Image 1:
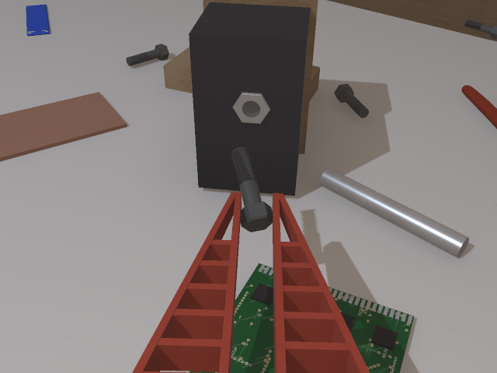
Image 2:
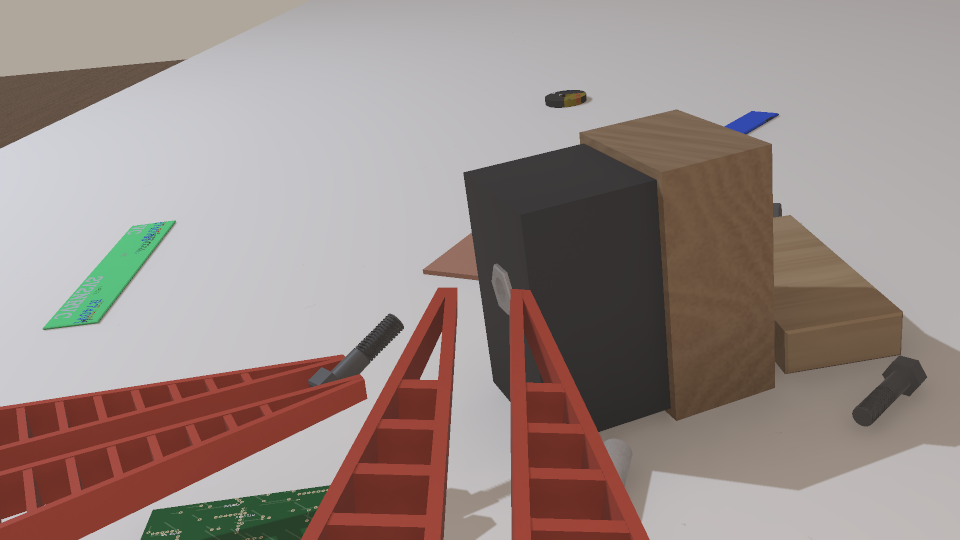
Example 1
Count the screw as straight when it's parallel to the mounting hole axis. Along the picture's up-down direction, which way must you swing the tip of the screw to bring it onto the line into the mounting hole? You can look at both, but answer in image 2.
Downward

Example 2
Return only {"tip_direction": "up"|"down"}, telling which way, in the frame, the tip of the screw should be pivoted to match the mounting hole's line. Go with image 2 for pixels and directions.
{"tip_direction": "down"}

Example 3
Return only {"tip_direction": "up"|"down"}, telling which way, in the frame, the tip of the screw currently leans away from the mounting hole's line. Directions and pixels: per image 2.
{"tip_direction": "up"}

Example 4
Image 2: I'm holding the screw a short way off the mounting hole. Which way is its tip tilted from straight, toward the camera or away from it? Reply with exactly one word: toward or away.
away

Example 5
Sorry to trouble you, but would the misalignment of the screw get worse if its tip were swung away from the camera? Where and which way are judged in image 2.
Yes

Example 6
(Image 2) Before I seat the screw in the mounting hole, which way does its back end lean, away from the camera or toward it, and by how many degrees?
Toward the camera, by 10 degrees.
